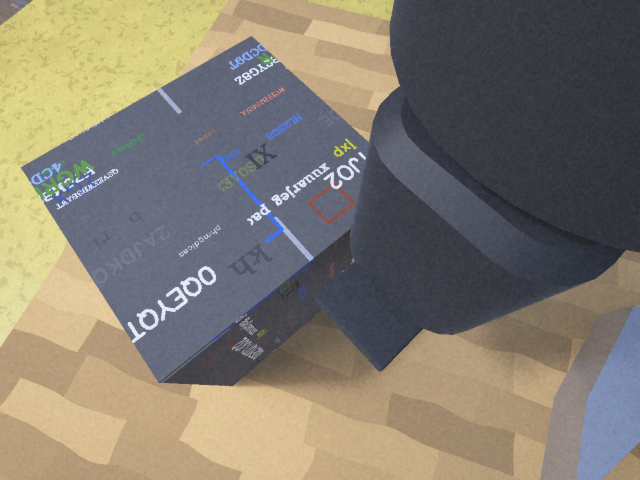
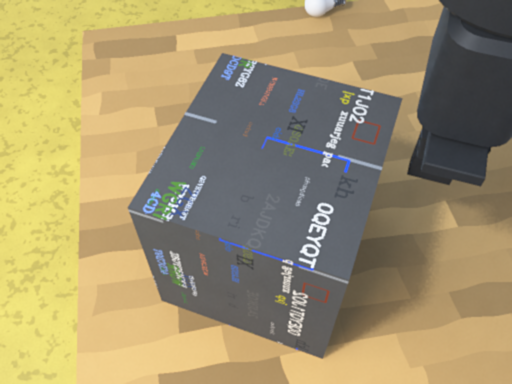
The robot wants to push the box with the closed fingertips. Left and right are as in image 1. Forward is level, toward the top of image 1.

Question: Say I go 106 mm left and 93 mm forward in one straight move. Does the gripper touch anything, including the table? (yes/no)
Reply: yes
